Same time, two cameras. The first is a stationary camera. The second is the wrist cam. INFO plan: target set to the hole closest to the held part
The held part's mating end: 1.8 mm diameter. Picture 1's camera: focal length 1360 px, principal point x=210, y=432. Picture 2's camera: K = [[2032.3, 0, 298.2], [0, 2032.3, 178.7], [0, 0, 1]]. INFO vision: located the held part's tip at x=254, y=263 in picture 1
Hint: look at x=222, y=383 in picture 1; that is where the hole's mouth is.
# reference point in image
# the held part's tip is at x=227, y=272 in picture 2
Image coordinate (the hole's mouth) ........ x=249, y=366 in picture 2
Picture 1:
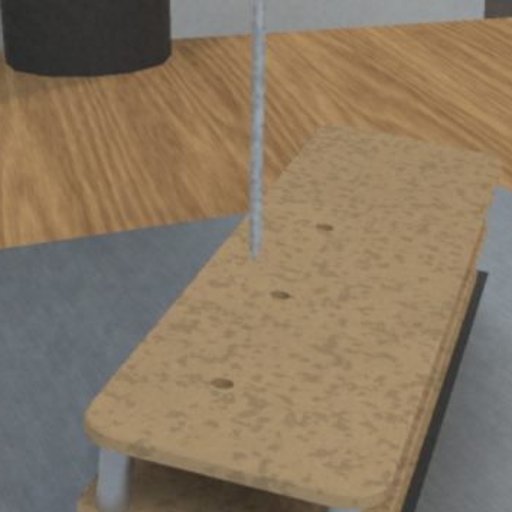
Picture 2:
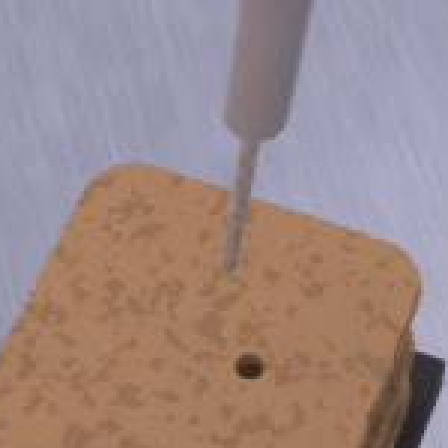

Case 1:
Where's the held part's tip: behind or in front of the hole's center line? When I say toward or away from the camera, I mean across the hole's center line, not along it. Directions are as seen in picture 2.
behind
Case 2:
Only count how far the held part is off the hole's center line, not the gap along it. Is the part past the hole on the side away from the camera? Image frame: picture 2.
Yes
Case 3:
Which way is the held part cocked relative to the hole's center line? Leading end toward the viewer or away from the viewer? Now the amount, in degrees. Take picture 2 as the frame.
away, 10°
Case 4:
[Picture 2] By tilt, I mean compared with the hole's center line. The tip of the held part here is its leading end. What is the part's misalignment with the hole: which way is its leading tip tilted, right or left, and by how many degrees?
Left, 5 degrees
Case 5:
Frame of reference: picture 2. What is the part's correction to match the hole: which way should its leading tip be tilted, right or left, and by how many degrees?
Right, 5 degrees
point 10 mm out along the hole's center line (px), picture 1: x=230, y=323
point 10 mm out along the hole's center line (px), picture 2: x=248, y=325
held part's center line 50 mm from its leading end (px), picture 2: x=263, y=66
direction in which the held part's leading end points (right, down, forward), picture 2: [-0.10, 0.40, 0.91]
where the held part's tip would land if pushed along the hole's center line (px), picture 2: x=232, y=359
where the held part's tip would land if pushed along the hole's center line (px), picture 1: x=236, y=387
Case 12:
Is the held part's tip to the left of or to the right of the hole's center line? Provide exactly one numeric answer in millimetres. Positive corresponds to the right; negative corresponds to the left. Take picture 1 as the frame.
2.2
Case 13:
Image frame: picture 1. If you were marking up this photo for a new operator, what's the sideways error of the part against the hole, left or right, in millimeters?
Right, 2.2 mm
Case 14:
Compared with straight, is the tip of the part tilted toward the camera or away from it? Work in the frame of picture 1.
The tip is tilted 9° toward the camera.
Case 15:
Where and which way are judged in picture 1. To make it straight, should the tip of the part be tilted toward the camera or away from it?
The tip should be tilted 9° away from the camera.
